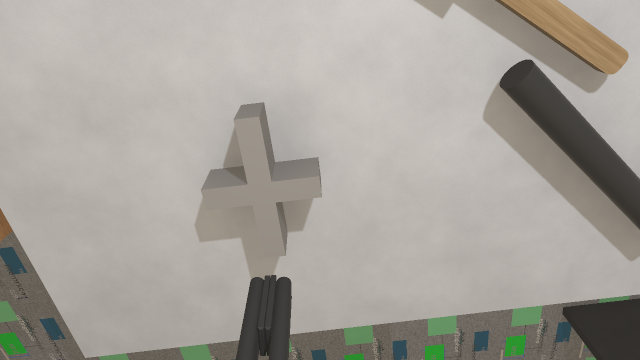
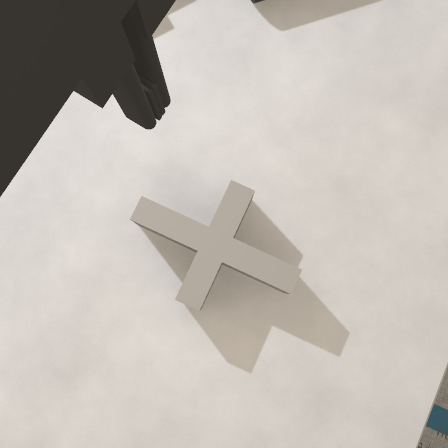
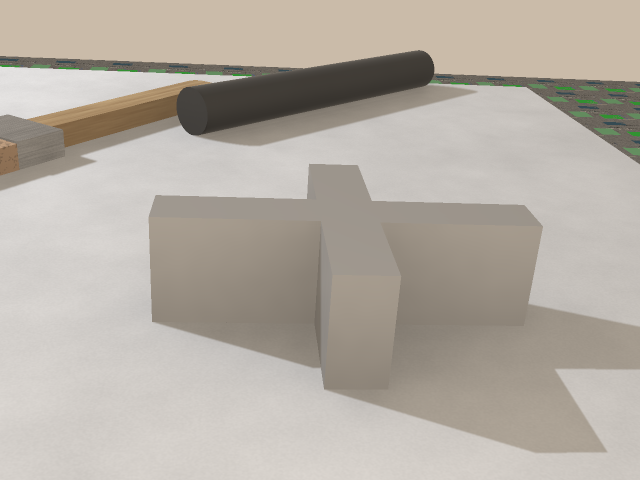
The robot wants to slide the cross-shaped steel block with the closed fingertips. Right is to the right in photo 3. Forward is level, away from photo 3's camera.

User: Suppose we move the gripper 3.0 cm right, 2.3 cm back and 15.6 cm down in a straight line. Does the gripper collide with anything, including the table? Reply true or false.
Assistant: true
